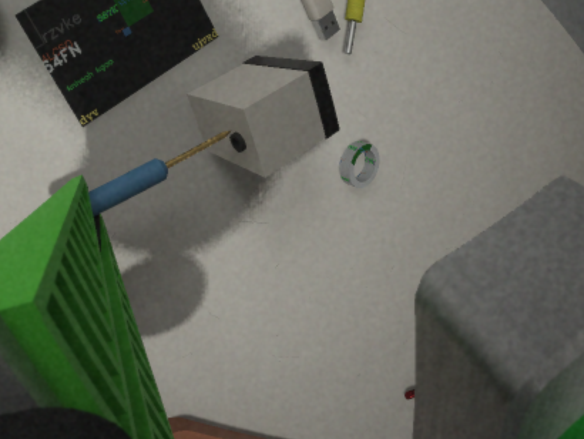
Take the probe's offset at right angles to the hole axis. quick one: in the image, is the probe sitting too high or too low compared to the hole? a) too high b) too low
a
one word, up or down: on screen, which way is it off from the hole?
up
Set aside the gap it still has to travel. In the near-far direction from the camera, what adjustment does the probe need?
Move it farther from the camera.
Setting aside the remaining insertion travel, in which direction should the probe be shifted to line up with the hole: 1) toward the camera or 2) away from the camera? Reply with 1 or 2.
2
